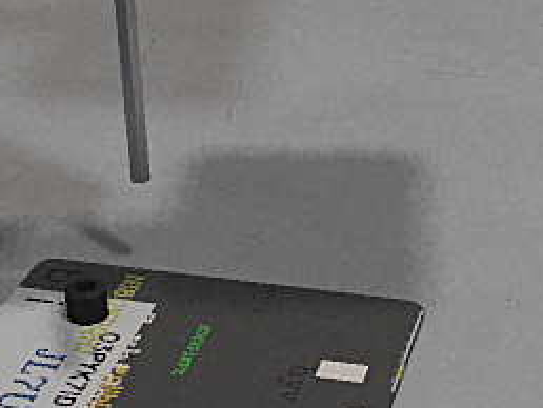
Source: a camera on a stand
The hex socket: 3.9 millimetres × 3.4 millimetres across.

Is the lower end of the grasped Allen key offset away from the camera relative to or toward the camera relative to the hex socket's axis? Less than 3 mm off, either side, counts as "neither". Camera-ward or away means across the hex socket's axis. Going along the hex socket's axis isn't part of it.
Away

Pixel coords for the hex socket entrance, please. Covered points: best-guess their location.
[85, 286]

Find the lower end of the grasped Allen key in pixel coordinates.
[140, 179]

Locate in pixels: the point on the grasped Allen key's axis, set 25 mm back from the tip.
[127, 36]

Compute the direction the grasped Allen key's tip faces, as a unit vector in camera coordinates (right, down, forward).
[0.03, 0.85, 0.53]

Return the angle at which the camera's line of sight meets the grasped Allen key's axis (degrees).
64°

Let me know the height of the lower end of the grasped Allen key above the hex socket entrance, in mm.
9.3 mm

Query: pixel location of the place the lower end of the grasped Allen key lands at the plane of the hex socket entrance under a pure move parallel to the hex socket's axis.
[145, 228]

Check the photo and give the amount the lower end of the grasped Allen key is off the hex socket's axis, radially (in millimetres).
20.5 mm
